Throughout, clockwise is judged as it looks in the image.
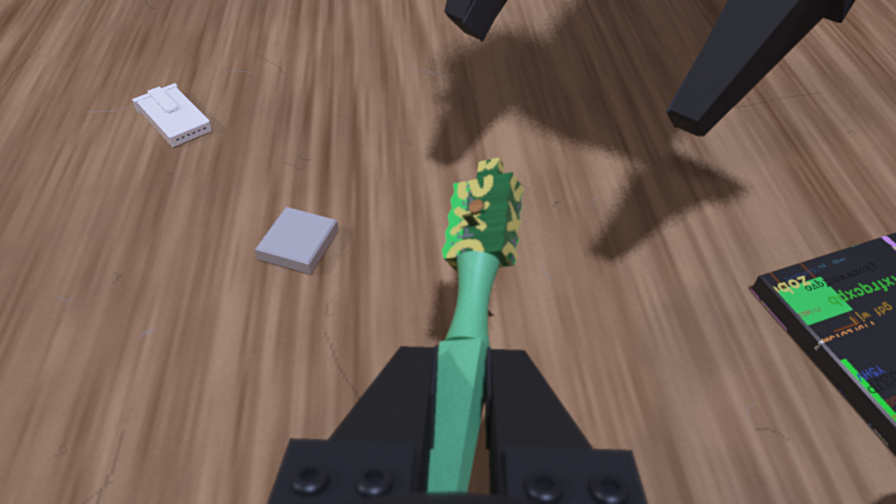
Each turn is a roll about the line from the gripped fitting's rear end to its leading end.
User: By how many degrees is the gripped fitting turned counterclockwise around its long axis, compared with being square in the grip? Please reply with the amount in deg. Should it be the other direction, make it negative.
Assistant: 28
